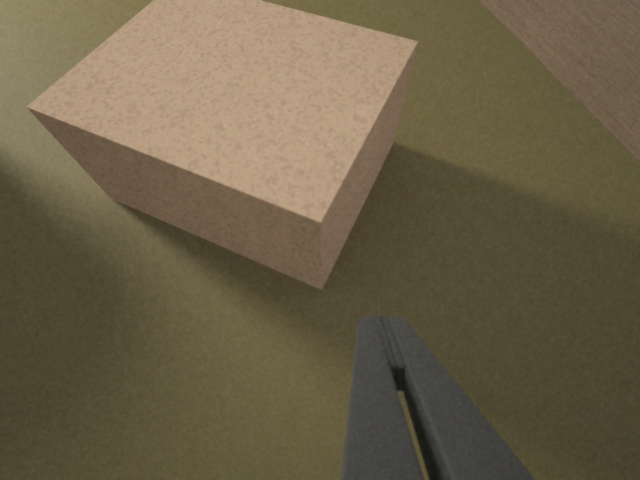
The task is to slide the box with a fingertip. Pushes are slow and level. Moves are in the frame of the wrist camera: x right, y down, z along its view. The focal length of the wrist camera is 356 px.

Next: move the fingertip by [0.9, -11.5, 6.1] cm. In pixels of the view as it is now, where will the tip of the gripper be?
[378, 57]

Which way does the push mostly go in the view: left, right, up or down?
up

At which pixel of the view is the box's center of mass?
[247, 128]

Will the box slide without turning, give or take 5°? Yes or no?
No
